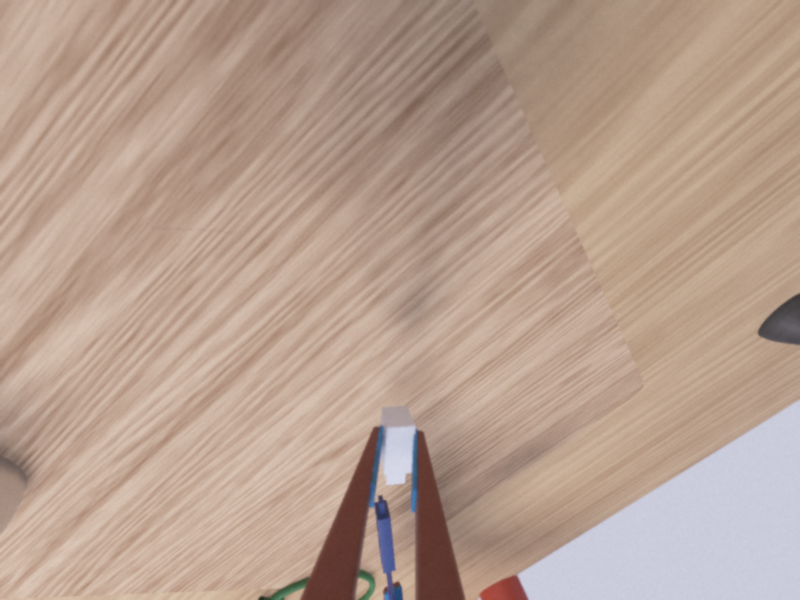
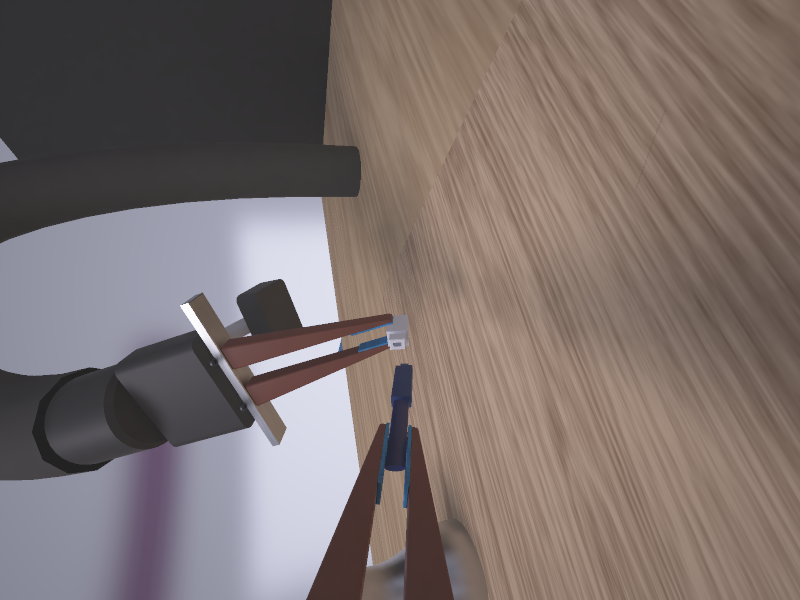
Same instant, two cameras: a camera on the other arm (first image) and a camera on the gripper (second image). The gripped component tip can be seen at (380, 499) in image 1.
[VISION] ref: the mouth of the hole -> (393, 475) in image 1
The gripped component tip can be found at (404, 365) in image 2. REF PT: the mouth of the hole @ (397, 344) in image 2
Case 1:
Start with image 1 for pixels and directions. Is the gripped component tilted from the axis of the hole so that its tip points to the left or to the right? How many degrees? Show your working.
Tip at (380, 499)
30 mm back along its center line: (387, 560)
If it were straight, that would be at (376, 560)
The difference has a component of 10.6 px to the right
At about 2.55 px/mm, that's 10.6 / 2.55 = 4.2 mm
Its back end leans asin(4.2 / 30) = 8° that way, so its tip points to the left
Final answer: left, 8 deg
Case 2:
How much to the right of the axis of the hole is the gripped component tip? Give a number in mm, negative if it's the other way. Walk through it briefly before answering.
Tip at (380, 499), hole at (393, 475)
Gap along the axis ≈ 13.6 mm
Pushed straight in, it lands at (382, 468)
Its miss has a component of 11.0 px to the left
Scale that way ≈ 2.82 px/mm
Offset = 11.0 / 2.82 = 3.9 mm
Final answer: -3.9
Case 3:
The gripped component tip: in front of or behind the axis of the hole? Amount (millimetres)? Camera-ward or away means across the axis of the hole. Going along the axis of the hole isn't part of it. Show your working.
Image 1: tip at (380, 499), hole at (393, 475)
Image 2: tip at (404, 365), hole at (397, 344)
Let g be the gap along the axis, d the offset away from image 1's camera, and s the offset to the right in image 1
s ≈ -3.9 mm
In image 1 it looks 8.0 mm out along the axis: 0.73 g - 0.69 d - 0.01 s = 8.0
In image 2 it looks 4.0 mm across the axis (right is positive): 0.93 d - 0.36 s = 4.0
Solving: g = 13.5 mm, d = 2.8 mm
Final answer: behind, 2.8 mm
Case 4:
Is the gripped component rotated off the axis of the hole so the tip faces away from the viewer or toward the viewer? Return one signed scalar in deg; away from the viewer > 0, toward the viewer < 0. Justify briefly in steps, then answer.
Tip at (380, 499)
30 mm back along its center line: (387, 560)
If it were straight, that would be at (376, 560)
The difference has a component of 0.7 px away from the viewer
At about 2.6 px/mm, that's 0.7 / 2.6 = 0.3 mm
Its back end leans asin(0.3 / 30) = 1° that way, so its tip points toward the viewer
Final answer: -1
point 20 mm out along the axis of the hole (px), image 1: (390, 520)
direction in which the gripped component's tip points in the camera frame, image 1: [-0.08, -0.96, -0.26]
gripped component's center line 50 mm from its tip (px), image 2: (398, 434)
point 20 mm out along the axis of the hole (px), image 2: (396, 367)
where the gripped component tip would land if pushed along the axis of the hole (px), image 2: (405, 349)
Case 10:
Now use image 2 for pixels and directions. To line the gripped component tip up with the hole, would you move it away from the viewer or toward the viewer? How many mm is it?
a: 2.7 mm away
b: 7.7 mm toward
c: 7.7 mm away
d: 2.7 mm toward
d
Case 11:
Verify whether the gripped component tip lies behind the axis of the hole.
yes
